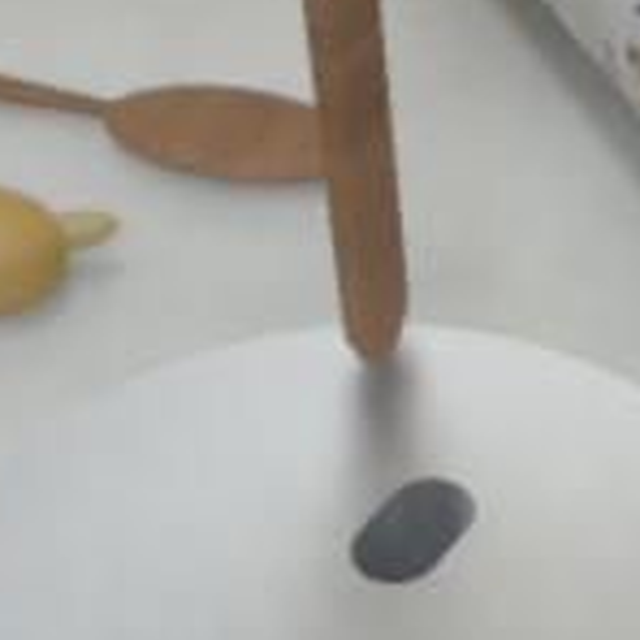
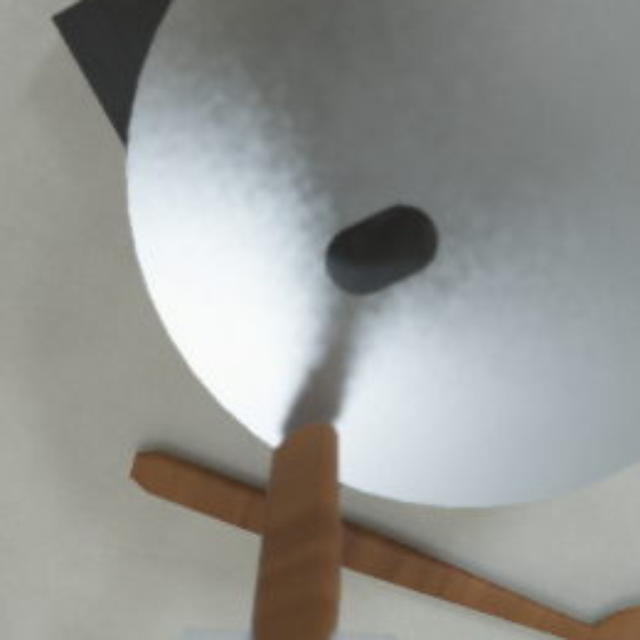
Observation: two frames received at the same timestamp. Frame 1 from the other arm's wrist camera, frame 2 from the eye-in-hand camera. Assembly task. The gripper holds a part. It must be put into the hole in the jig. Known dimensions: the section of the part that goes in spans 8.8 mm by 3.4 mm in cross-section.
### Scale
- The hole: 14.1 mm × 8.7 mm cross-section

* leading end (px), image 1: (380, 348)
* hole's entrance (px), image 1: (413, 530)
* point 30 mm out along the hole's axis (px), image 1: (385, 288)
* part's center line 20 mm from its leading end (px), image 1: (363, 192)
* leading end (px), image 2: (306, 433)
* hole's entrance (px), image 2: (381, 250)
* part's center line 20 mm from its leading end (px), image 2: (302, 500)
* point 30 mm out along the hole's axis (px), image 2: (395, 322)
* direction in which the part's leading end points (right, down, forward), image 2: [0.10, -0.40, 0.91]
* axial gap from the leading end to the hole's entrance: 0.4 mm
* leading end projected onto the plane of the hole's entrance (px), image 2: (306, 432)
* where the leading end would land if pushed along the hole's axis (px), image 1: (380, 351)
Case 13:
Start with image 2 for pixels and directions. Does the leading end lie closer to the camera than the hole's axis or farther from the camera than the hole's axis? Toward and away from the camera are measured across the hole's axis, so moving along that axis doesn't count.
farther
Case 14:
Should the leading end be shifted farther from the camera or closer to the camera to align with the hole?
closer
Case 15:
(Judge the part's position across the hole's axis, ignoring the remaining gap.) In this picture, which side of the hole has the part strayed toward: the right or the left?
It has strayed toward the left.
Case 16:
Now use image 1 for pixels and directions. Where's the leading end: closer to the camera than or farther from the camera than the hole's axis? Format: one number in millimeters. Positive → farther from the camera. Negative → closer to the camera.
24.8
